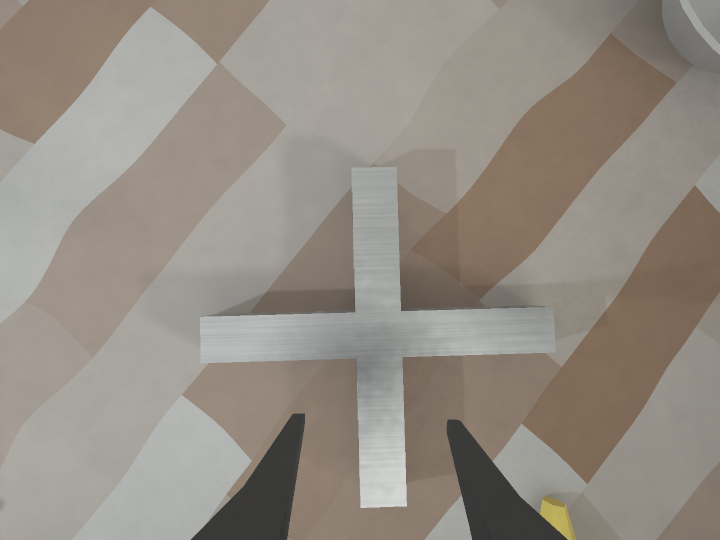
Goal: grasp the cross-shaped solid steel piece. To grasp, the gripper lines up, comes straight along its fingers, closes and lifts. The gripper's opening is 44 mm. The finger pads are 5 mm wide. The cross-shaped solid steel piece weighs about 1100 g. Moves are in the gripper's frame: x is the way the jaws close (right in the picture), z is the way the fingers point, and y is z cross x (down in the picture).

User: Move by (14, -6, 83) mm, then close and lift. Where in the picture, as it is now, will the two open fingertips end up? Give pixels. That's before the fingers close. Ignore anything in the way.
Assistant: (352, 302) and (446, 306)

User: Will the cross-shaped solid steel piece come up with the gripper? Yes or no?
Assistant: No
